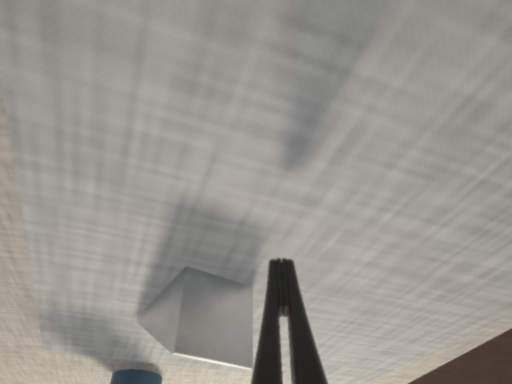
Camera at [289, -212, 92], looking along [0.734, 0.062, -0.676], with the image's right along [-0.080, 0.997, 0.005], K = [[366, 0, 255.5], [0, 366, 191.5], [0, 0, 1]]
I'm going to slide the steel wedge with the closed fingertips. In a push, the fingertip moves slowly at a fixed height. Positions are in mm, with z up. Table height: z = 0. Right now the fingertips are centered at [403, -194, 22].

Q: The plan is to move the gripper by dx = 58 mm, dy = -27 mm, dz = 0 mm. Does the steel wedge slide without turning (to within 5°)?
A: Yes

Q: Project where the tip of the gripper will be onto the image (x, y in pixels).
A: [207, 327]
